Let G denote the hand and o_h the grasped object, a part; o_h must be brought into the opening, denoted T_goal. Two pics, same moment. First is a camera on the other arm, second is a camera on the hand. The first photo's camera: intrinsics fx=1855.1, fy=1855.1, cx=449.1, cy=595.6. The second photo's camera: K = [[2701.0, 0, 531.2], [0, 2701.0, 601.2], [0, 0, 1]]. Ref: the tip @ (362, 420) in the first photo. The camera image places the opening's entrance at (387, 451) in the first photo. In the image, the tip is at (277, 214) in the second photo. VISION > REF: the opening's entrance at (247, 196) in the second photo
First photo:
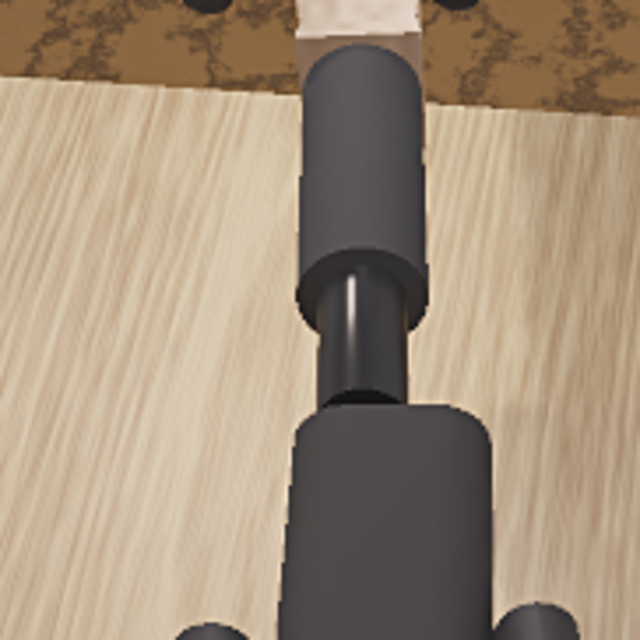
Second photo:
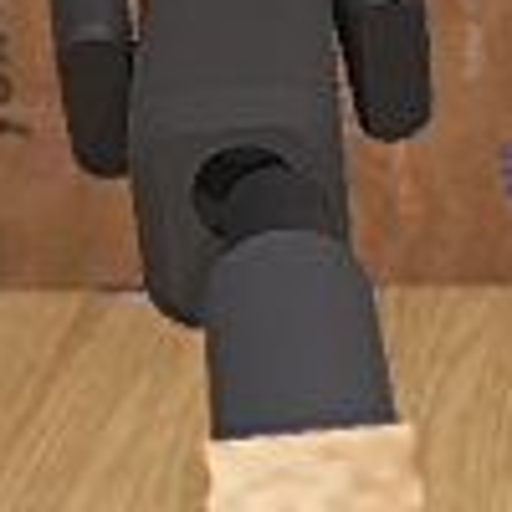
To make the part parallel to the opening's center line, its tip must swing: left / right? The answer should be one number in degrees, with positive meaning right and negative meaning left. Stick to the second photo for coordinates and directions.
2.4
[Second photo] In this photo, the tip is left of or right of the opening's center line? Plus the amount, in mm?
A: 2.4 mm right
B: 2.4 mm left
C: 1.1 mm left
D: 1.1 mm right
A
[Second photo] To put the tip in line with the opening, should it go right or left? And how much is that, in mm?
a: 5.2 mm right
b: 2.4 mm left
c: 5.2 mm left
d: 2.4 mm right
b
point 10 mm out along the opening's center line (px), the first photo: (391, 373)
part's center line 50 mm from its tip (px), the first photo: (362, 86)
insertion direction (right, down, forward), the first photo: [-0.01, 0.77, -0.63]
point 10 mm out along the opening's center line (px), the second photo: (247, 251)
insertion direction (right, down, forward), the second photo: [-0.09, -0.56, 0.83]
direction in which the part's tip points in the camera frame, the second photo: [-0.13, -0.54, 0.83]
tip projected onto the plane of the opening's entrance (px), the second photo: (276, 193)
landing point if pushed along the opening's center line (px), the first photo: (361, 451)
